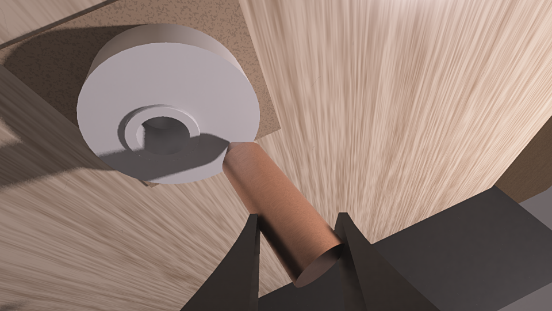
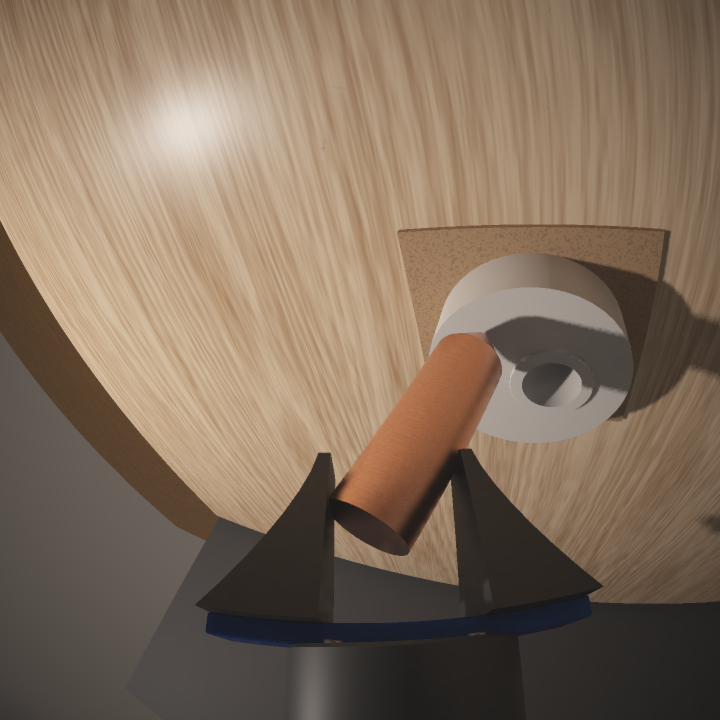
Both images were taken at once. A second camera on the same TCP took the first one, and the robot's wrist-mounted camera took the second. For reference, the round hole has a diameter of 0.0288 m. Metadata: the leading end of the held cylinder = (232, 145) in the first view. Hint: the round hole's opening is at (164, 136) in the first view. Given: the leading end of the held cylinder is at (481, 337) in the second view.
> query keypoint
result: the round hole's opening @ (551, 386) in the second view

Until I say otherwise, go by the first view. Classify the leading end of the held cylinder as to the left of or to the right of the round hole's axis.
right
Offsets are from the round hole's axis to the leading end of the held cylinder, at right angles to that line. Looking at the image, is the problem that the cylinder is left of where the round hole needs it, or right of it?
It's right of it.
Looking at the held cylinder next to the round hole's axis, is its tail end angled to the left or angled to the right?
right
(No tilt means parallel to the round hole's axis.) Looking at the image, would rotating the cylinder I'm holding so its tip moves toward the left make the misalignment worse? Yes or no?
Yes
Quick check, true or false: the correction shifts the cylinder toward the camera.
True
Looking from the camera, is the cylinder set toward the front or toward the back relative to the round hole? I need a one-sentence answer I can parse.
It is set toward the back.
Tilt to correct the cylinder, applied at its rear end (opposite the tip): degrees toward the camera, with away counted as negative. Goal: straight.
-2°
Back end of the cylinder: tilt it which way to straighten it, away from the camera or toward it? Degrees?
Away from the camera, 2°
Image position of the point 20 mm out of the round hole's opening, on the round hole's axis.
(165, 159)
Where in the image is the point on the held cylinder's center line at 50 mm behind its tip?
(269, 195)
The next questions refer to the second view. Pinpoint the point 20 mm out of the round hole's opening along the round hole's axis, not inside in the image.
(551, 419)
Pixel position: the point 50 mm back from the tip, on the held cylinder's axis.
(433, 422)
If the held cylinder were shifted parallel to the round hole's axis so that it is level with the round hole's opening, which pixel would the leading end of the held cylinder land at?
(482, 336)
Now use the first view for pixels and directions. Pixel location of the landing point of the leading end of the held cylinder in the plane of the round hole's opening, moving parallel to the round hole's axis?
(231, 144)
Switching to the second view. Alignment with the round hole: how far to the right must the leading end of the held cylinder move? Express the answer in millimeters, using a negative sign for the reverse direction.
33.3
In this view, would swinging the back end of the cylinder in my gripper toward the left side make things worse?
Yes
